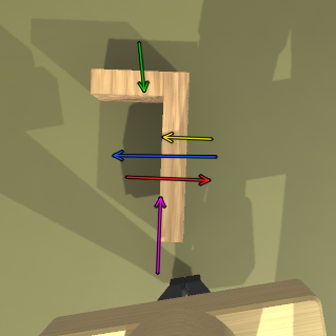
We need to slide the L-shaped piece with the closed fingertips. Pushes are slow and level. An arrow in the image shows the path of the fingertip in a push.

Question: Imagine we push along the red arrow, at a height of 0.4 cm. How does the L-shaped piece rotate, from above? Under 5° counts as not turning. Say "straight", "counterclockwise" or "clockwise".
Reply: counterclockwise
